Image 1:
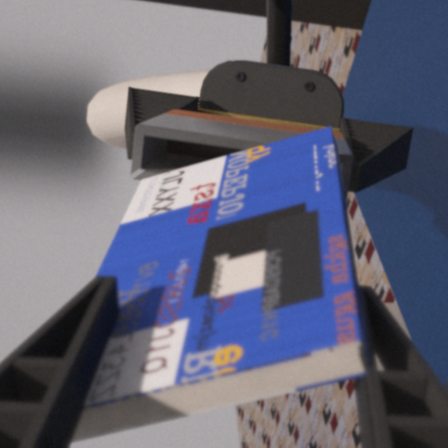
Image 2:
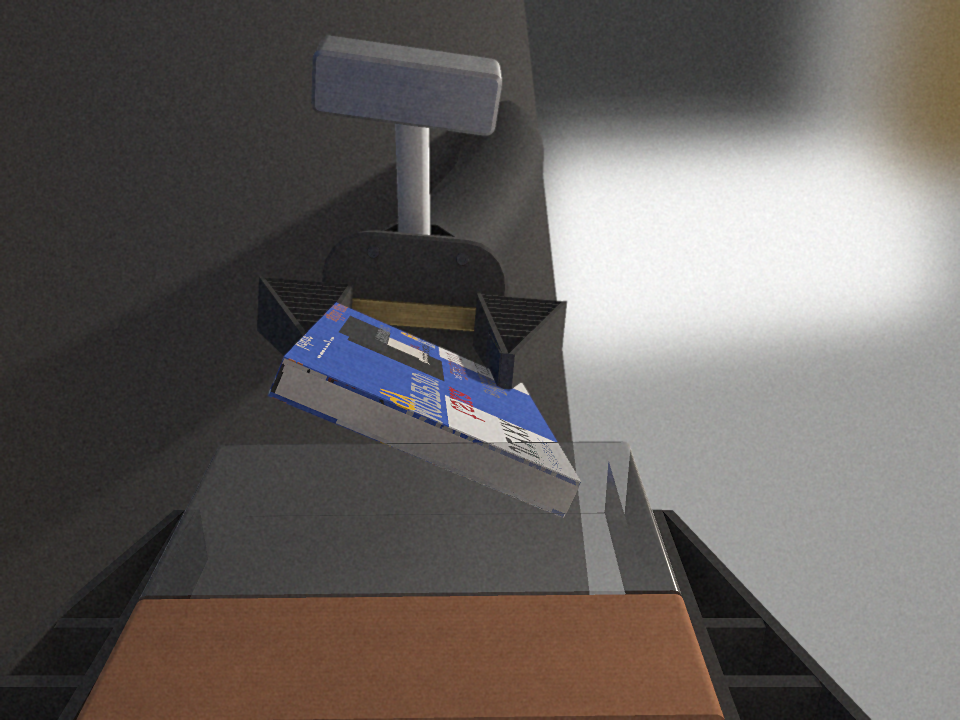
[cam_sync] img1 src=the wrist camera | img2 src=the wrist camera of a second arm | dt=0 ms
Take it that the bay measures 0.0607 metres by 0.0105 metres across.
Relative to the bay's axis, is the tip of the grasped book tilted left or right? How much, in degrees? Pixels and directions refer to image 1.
left, 1.0°
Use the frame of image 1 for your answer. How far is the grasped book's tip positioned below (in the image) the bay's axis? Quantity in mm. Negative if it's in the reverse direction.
-2.6
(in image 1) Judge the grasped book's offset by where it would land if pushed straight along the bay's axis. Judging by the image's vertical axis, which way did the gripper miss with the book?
Up
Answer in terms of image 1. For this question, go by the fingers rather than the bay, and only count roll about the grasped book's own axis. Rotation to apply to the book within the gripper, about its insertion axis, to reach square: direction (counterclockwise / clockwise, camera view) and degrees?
clockwise, 19.5°
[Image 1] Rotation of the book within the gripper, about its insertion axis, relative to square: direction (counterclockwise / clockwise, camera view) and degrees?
counterclockwise, 19.5°
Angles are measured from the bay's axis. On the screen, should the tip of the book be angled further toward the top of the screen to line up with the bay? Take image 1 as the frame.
No
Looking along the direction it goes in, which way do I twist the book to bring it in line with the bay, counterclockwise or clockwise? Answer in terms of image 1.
Twist it 25.0° clockwise.
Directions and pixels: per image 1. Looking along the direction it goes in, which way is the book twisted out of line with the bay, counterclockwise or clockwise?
It's twisted 25.0° counterclockwise out of line.
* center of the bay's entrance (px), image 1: (241, 167)
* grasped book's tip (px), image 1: (238, 164)
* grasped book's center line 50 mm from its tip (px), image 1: (221, 259)
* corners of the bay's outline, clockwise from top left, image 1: (145, 136), (341, 164), (336, 197), (141, 169)
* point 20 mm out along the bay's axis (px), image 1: (234, 179)
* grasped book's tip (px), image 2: (427, 439)
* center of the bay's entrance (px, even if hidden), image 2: (425, 486)
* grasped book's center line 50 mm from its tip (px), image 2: (426, 384)
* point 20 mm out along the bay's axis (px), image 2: (430, 427)
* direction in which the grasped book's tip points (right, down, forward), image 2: [0.07, 0.17, -0.98]
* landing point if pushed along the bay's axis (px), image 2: (425, 473)
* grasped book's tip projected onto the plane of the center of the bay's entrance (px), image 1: (242, 158)
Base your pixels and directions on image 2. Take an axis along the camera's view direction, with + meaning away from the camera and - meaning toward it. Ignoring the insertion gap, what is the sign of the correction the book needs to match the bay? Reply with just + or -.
+
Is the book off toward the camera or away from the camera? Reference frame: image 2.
toward the camera
